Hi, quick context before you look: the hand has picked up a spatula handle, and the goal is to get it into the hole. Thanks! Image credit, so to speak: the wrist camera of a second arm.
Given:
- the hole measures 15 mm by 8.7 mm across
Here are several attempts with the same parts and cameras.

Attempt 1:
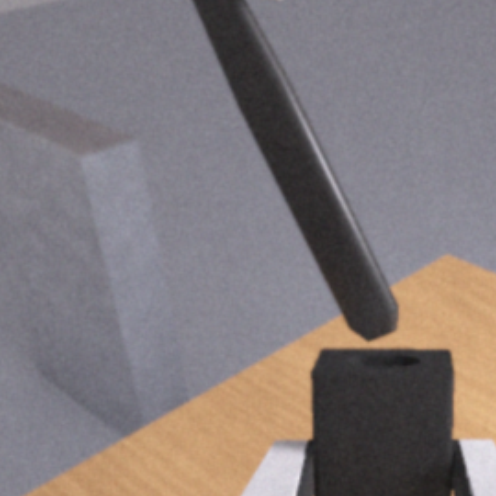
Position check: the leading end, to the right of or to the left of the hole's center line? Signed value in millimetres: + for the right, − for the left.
-0.3
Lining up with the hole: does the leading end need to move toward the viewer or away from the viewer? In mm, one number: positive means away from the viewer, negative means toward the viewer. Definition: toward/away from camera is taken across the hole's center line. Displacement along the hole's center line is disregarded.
6.8
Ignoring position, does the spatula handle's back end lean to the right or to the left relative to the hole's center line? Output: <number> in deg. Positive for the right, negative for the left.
-26
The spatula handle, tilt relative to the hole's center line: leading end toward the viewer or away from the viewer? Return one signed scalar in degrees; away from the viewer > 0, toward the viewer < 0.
-2
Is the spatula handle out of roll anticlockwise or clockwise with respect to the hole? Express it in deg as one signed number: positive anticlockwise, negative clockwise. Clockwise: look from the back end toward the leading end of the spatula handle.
-21

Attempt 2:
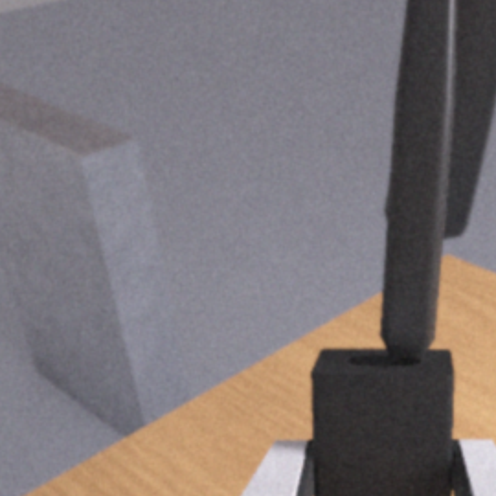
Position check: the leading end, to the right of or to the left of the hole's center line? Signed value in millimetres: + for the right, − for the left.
4.4
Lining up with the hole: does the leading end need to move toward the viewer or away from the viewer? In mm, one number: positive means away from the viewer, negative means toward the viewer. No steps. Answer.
0.3
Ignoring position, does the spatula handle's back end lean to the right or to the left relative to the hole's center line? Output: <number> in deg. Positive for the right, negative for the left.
4
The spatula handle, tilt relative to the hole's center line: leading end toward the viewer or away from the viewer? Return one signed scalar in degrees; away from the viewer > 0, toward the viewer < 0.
-2
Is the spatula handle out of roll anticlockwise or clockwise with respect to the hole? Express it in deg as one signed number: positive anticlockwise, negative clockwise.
-7

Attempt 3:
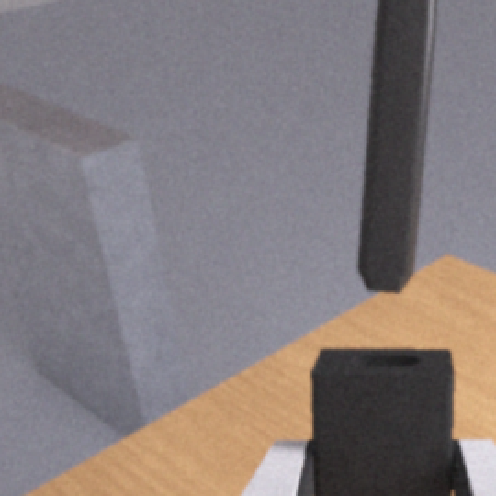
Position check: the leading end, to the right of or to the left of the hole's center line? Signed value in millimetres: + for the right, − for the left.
0.0
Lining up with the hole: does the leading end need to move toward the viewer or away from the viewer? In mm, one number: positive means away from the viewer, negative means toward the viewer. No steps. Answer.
0.4
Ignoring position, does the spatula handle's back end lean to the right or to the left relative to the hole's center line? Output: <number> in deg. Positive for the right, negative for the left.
5
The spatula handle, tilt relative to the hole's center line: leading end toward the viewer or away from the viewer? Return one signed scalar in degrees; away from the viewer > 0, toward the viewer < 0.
-3
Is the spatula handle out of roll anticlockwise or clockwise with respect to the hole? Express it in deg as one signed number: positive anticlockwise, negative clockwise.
0

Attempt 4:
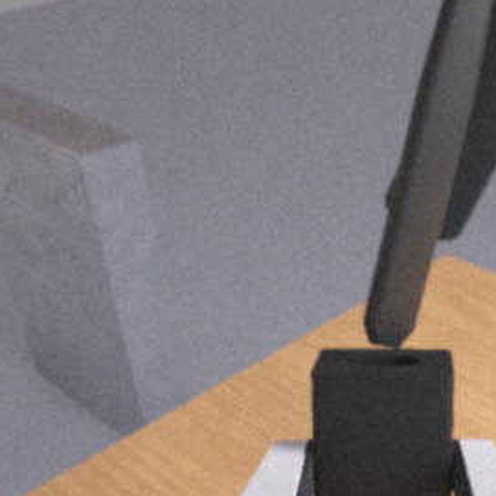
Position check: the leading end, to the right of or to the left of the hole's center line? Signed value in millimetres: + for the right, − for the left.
0.0
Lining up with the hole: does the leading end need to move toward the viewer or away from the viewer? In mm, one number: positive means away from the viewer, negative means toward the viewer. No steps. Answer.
0.4
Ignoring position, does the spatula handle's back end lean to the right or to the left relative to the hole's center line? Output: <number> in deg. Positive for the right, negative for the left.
13
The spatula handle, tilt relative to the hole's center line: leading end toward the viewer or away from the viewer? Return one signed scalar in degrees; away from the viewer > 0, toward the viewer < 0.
2
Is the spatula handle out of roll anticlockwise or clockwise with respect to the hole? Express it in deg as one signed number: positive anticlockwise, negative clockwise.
26
